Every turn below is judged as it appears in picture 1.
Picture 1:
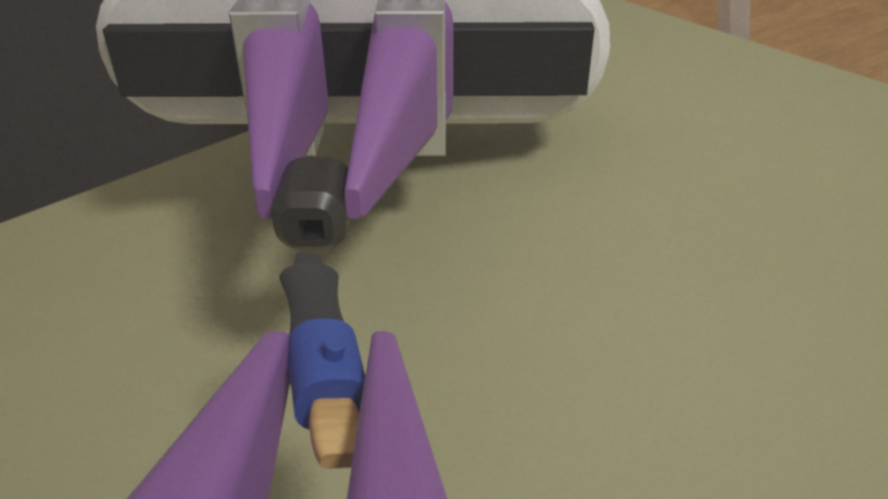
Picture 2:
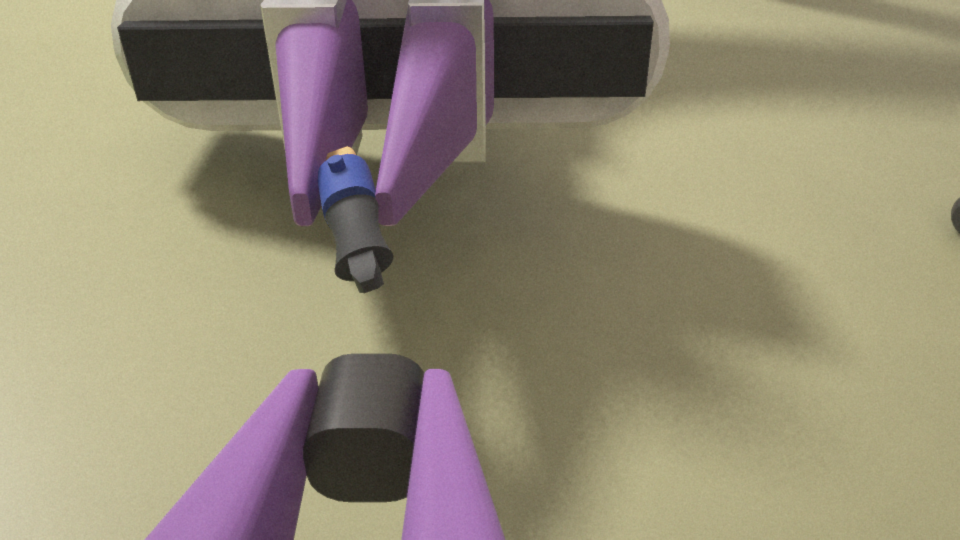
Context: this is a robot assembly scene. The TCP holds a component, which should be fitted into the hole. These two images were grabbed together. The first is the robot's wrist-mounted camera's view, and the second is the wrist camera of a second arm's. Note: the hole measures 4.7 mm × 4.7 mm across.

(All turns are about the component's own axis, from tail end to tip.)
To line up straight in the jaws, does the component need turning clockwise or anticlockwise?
anticlockwise

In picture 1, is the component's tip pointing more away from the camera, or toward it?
away

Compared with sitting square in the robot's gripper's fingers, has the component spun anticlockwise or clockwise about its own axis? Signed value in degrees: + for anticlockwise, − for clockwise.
-13
